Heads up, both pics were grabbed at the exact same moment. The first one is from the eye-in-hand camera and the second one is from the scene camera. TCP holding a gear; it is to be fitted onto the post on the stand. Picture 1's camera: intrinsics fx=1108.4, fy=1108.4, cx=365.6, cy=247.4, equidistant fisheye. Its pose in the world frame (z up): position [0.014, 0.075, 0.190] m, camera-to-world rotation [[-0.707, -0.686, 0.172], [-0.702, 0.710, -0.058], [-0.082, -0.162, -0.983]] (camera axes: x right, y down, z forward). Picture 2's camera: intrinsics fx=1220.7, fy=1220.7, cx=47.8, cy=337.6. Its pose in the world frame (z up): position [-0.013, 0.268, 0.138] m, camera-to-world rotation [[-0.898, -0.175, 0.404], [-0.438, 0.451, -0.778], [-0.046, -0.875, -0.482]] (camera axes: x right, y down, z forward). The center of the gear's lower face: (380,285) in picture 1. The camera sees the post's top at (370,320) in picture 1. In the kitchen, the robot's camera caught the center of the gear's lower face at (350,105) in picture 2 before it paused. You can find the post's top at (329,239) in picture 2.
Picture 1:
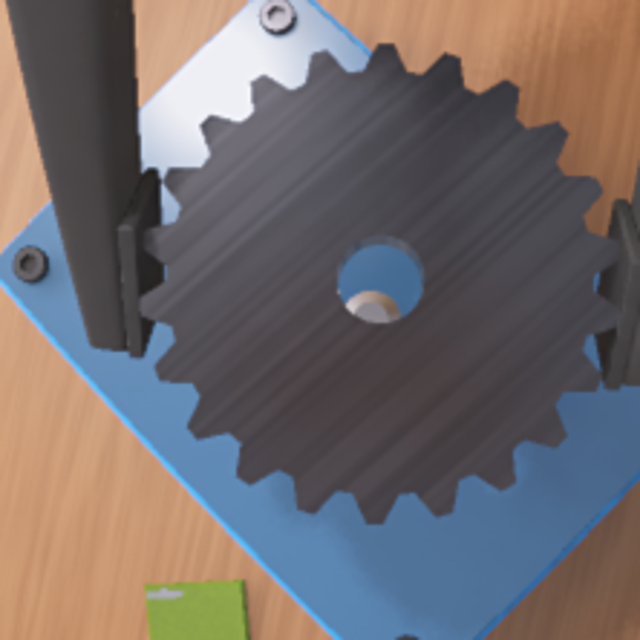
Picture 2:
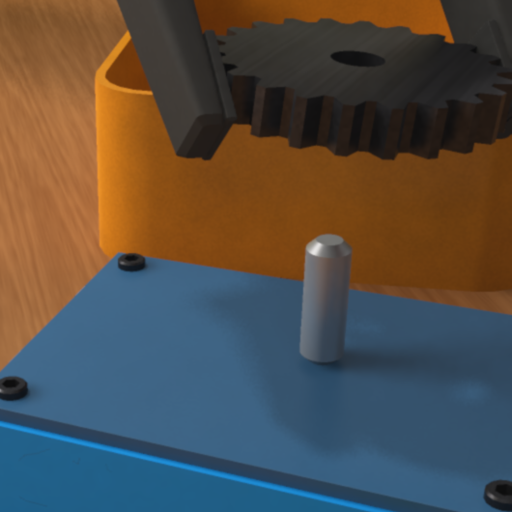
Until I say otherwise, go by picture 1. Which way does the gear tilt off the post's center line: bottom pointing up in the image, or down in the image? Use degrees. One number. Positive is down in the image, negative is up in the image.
-2
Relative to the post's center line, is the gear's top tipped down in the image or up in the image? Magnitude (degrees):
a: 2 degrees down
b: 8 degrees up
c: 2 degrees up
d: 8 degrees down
a
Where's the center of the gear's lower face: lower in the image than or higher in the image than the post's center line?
higher
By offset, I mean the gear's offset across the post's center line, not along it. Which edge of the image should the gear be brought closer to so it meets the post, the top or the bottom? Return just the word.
bottom
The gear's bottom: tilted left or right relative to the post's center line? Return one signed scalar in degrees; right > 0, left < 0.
-4
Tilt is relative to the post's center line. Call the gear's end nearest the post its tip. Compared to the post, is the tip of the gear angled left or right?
Left.
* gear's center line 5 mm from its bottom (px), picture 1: (380,281)
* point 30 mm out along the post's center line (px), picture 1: (347,291)
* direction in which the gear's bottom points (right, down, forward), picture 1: [0.01, 0.12, 0.99]
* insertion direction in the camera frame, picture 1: [0.08, 0.16, 0.98]
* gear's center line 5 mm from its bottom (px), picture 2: (355,76)
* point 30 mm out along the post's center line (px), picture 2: (341,71)
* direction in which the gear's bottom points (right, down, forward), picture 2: [-0.04, 0.87, 0.49]
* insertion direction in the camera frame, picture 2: [0.05, 0.88, 0.48]
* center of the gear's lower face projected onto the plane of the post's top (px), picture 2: (340,233)
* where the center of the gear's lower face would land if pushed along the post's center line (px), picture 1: (392,309)
